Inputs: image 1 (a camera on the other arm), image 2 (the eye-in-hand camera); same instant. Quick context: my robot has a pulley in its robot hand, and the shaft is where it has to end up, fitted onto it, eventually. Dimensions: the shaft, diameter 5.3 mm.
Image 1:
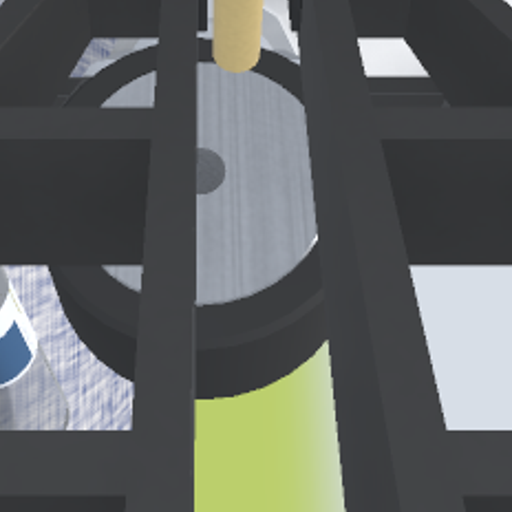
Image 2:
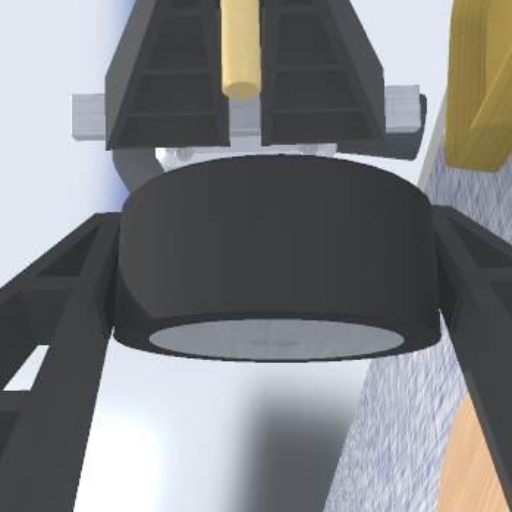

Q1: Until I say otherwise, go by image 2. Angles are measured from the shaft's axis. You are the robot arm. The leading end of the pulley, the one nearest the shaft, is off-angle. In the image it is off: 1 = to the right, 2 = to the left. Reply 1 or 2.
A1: 1
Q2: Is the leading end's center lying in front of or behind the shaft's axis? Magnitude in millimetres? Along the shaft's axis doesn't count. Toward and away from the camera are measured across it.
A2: behind, 6 mm
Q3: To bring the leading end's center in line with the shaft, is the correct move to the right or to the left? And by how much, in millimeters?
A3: left, 4 mm
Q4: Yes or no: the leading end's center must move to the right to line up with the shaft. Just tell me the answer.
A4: no
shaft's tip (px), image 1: (236, 54)
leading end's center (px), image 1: (200, 171)
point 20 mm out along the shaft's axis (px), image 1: (232, 145)
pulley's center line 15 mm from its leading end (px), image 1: (204, 227)
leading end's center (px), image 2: (275, 218)
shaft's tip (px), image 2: (241, 91)
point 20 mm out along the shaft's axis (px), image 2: (244, 231)
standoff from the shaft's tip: 16 mm
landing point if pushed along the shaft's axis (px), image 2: (271, 111)
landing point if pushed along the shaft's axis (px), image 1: (199, 97)
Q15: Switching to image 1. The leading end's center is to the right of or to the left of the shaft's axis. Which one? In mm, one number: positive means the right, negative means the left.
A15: -4
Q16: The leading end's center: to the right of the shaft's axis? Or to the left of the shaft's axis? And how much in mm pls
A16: left, 4 mm
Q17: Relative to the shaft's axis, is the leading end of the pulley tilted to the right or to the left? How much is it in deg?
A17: left, 2°
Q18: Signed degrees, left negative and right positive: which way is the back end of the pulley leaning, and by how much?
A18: +2°
